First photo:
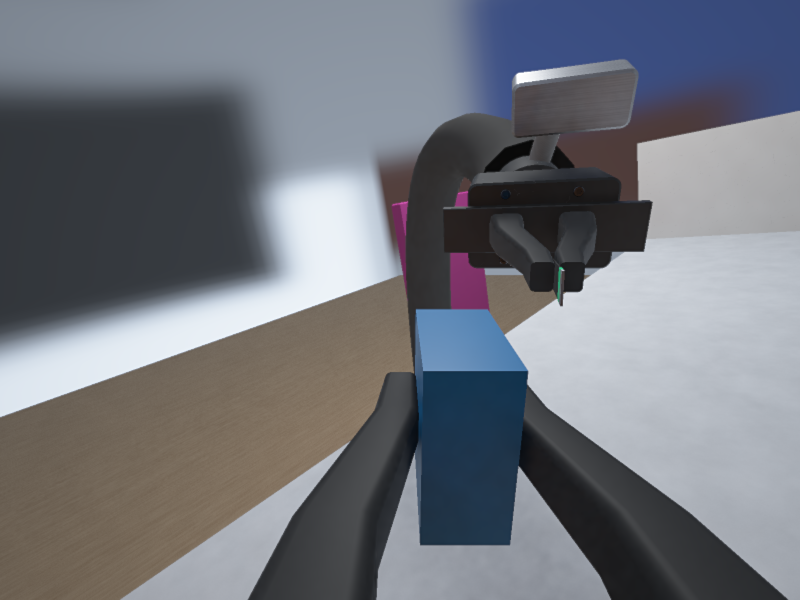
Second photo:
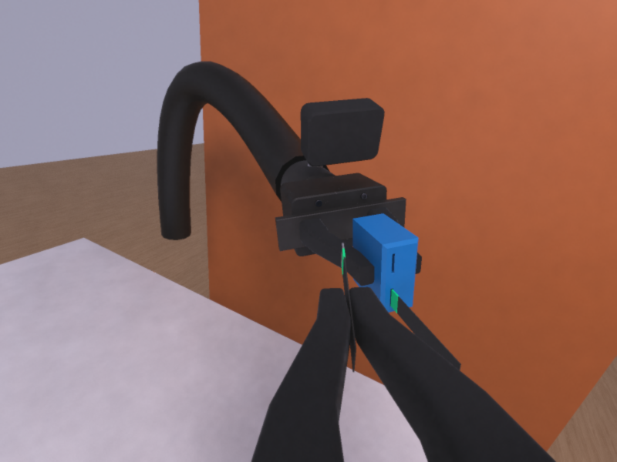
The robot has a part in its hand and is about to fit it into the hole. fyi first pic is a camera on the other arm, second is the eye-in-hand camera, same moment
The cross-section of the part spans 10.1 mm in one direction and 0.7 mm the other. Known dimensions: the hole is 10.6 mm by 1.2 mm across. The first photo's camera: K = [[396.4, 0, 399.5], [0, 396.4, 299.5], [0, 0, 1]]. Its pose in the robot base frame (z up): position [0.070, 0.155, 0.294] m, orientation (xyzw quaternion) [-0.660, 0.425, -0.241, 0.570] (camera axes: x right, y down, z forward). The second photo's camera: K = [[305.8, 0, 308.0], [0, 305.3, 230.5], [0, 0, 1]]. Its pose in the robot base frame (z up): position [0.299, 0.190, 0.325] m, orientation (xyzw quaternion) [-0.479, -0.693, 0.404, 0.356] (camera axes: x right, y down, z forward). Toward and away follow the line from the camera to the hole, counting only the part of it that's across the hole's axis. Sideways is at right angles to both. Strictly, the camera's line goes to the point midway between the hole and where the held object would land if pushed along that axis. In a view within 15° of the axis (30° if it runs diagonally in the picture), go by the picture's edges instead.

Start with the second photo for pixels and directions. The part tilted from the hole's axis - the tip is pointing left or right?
right
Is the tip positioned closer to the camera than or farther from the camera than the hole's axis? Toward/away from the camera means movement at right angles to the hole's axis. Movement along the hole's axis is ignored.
closer
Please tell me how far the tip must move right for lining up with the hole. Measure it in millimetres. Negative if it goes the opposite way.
13.2
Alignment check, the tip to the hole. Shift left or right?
right
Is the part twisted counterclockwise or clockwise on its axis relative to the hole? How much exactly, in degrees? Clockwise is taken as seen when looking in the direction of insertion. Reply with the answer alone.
clockwise, 2°
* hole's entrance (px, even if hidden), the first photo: (464, 343)
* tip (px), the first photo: (562, 288)
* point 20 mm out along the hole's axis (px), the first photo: (454, 319)
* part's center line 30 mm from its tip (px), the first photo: (554, 275)
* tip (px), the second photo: (342, 252)
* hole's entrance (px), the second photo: (393, 263)
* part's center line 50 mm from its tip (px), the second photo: (353, 352)
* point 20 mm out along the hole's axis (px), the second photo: (417, 286)
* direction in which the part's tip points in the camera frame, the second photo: [0.03, -0.51, 0.86]
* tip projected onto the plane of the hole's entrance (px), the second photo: (338, 247)
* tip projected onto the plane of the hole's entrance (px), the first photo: (570, 294)
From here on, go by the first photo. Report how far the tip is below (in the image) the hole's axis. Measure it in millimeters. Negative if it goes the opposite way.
-14.4
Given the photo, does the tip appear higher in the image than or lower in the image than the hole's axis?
higher
